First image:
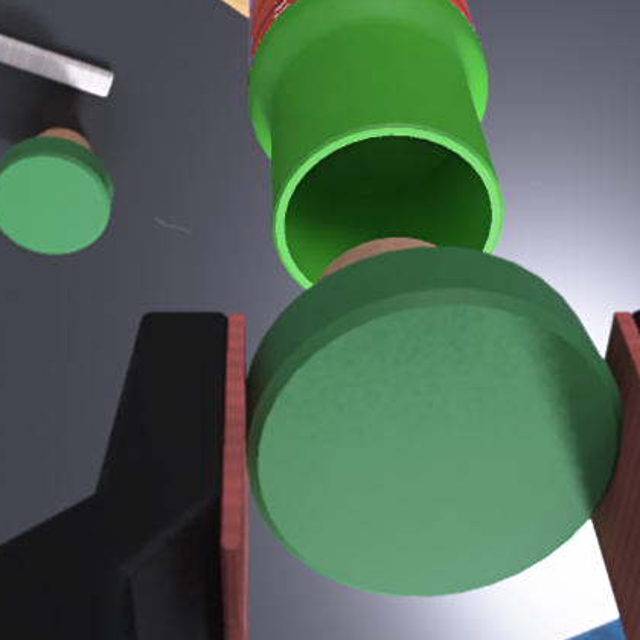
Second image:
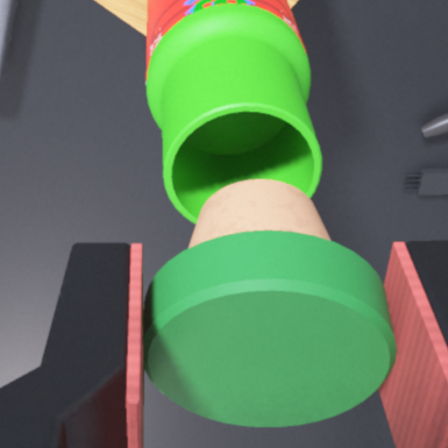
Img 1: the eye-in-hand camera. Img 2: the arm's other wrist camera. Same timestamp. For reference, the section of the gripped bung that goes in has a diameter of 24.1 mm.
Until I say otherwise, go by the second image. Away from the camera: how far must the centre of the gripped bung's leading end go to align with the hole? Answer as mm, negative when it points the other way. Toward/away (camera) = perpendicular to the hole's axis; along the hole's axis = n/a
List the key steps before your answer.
The second image: leading end at (257, 222), hole at (242, 173)
The first image: leading end at (390, 313), hole at (387, 225)
Let g be the gap along the axis, d the offset away from the second image's camera, and s the offset to the right in the second image
s ≈ 1.1 mm
In the second image it looks 8.0 mm out along the axis: 0.56 g + 0.83 d - 0.01 s = 8.0
In the first image it looks 9.6 mm out along the axis: 0.56 g - 0.83 d + 0.01 s = 9.6
Solving: g = 15.7 mm, d = -1.0 mm
Final answer: 1.0
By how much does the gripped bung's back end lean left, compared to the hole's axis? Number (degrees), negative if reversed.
5
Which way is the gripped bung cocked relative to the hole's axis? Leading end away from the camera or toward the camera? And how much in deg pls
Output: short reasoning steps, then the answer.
If it were straight, the gripped bung would be seen about 37° from end-on
It's seen about 46° from end-on
Its back end leans 46 - 37 = 9° away from the camera, so its leading end points toward the camera
Final answer: toward, 9°
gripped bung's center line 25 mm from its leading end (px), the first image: (431, 447)
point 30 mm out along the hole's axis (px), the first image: (413, 393)
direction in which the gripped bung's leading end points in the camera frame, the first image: [0.01, -0.46, 0.89]
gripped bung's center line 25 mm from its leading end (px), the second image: (265, 353)
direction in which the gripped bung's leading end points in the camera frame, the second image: [0.09, -0.72, 0.69]
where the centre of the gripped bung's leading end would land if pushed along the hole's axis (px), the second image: (247, 168)
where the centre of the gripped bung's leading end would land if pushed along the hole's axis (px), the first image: (379, 232)
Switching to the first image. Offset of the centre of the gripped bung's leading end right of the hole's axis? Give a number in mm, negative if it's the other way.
-1.1
